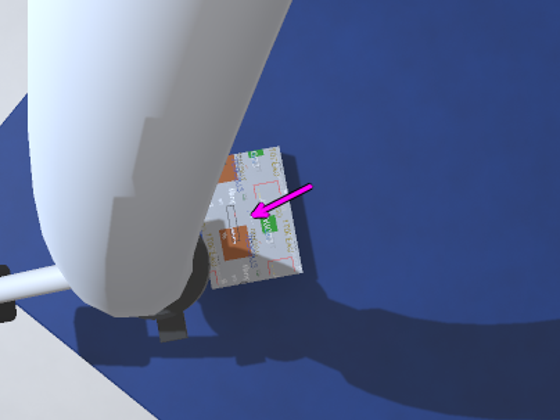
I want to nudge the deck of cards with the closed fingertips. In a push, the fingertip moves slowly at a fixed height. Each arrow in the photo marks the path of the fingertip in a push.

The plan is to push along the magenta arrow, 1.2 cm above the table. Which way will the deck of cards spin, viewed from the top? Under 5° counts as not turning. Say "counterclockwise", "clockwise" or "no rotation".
no rotation
